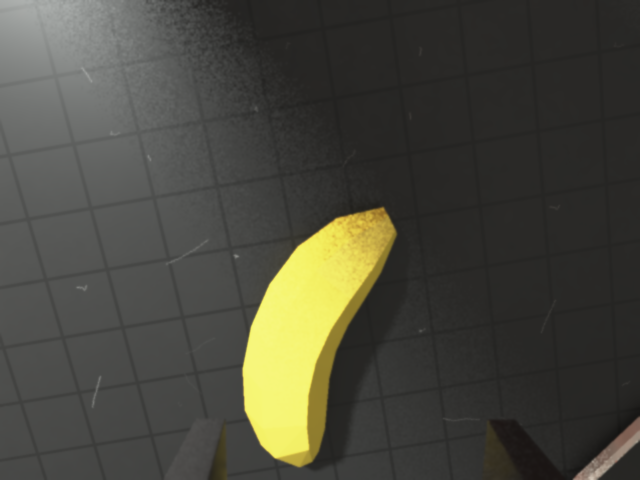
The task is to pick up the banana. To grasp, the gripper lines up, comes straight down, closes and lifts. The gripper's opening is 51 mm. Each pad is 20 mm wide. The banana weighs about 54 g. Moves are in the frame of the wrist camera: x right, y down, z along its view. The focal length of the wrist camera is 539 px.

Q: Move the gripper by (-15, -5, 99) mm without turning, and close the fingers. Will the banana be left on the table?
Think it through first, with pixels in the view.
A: Open fingertips: (231, 344) and (365, 345)
Their height above the table: 9 mm
Way in: clear.
The fingers overlap it by 20 mm from their tips.
Width at the pads: 37 mm
Once gripped, the pads press on it about 5° from head-on.
Weight: about 54 g
Center of mass: (305, 341), 7 mm horizontally from the middle of where it's gripped
The pads can hold that.
Answer: No.
